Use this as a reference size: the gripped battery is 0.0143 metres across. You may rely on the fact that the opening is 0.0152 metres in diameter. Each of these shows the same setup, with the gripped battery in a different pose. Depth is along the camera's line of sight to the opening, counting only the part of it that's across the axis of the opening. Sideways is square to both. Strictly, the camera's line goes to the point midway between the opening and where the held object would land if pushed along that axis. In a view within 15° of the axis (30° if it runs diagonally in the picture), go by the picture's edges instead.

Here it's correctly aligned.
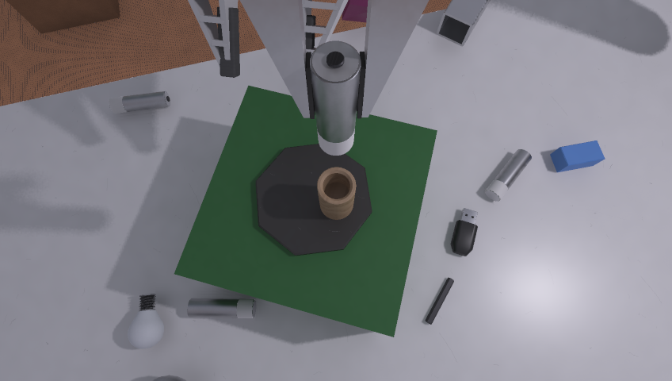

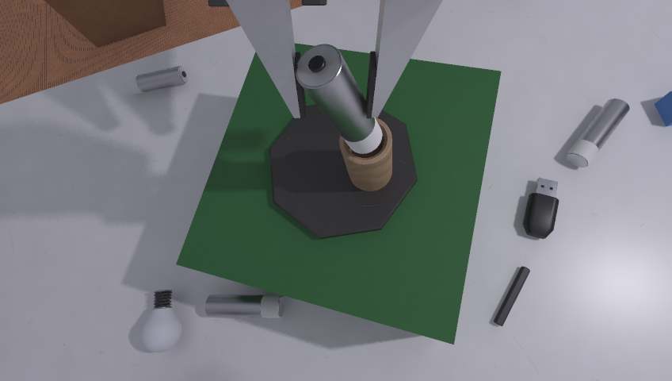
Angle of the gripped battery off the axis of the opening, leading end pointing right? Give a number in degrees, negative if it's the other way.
11.2
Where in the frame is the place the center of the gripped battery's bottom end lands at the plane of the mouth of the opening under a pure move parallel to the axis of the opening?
[365, 139]
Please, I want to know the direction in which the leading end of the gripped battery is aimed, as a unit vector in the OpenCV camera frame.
[0.33, 0.28, 0.90]

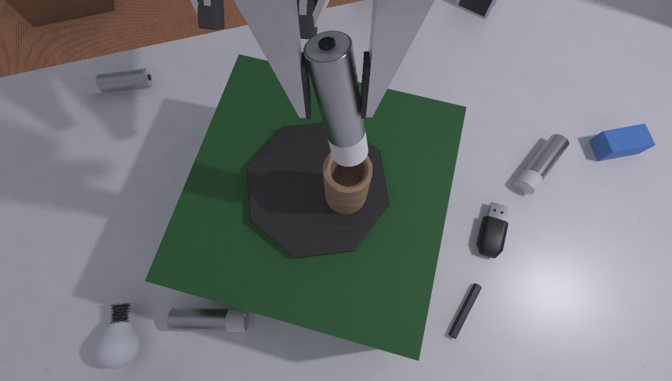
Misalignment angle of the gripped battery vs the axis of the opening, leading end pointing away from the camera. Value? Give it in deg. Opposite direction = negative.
-13.7
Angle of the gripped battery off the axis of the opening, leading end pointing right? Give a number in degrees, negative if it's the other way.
10.3
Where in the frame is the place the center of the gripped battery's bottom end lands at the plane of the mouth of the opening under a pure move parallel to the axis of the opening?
[349, 165]
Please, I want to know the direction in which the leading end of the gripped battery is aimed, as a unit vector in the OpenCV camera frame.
[0.16, 0.53, 0.83]

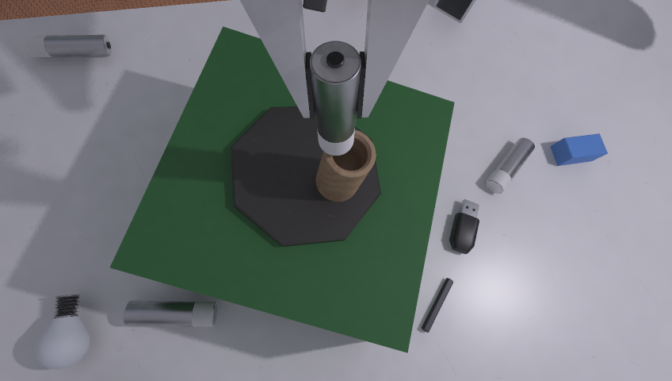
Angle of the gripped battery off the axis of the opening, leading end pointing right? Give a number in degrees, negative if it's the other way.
8.2
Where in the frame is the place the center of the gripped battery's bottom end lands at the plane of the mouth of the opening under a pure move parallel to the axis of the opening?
[335, 142]
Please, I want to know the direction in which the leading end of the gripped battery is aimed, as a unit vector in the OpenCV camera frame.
[0.00, 0.31, 0.95]

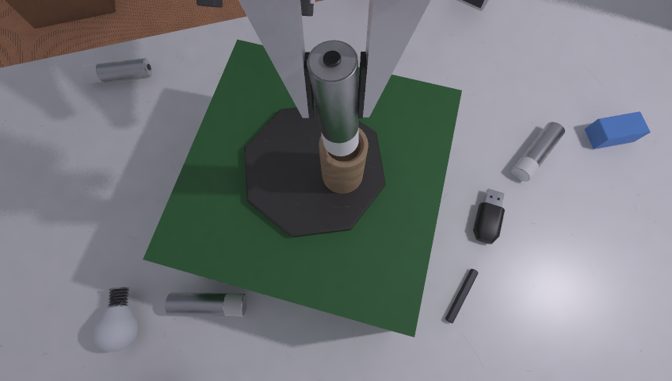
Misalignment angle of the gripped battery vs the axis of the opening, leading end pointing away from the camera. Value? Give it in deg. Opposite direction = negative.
-0.1
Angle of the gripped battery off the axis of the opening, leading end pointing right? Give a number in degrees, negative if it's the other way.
3.3
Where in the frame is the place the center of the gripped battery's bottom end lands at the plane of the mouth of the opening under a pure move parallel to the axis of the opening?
[340, 151]
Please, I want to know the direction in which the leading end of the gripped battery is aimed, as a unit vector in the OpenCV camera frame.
[0.06, 0.32, 0.95]

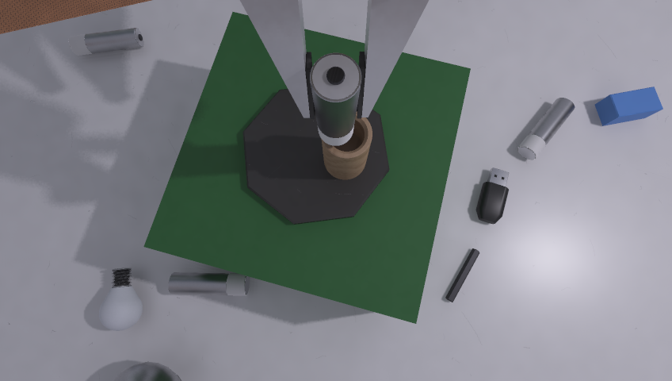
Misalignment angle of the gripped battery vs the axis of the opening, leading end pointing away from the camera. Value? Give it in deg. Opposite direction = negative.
5.5
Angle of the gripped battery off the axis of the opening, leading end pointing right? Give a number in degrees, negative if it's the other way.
-0.4
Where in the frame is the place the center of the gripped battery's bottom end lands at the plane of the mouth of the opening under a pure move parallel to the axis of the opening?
[335, 132]
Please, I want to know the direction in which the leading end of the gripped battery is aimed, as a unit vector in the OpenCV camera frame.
[0.00, 0.12, 0.99]
